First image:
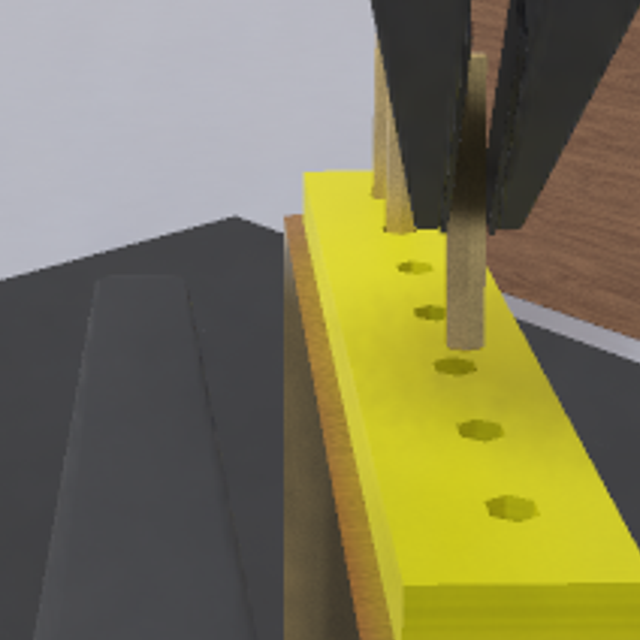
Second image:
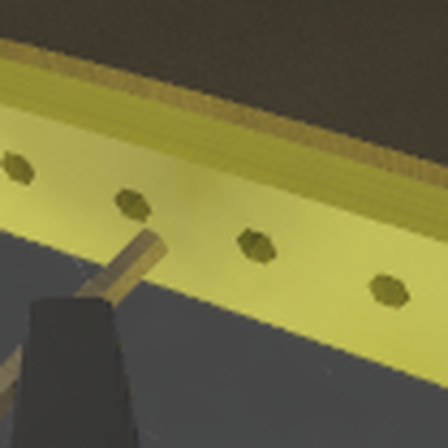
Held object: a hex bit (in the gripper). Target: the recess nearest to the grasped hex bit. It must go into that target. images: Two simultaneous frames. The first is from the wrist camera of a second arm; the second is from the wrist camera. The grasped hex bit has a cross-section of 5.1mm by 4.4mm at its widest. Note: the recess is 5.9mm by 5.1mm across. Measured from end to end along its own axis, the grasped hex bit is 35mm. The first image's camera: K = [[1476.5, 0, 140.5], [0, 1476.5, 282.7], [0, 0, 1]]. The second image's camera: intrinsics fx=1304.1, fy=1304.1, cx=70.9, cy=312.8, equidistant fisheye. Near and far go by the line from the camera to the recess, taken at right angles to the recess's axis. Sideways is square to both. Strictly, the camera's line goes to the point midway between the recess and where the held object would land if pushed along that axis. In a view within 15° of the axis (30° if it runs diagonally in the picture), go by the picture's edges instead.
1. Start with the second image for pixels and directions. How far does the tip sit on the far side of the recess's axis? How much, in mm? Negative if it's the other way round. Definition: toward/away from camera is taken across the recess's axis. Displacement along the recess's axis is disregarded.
-2.8
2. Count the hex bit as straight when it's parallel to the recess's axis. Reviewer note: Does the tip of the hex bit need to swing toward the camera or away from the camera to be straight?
The tip needs to swing 4.7° away from the camera.
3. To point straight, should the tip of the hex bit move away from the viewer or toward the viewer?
away
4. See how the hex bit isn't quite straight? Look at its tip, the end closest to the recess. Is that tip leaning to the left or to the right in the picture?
Right
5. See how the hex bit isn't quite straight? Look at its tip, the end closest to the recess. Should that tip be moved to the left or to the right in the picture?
Left
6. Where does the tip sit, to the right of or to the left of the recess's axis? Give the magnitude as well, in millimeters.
Right, 5.1 mm
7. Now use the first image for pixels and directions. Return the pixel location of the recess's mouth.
(454, 366)
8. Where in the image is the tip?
(464, 346)
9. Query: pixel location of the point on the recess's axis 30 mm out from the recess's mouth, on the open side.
(465, 134)
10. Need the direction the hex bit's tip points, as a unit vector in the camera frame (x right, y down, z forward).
[0.04, 0.97, 0.22]
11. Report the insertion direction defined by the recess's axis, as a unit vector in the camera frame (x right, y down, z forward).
[0.03, 0.93, 0.36]
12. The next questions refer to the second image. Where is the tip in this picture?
(153, 243)
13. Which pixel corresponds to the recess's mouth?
(132, 205)
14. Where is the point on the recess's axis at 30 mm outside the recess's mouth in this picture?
(11, 358)
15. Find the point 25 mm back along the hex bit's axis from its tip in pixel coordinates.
(28, 366)
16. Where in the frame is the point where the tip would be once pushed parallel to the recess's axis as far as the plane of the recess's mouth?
(172, 218)
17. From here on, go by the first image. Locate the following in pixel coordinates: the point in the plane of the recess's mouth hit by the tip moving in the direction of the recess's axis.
(463, 385)
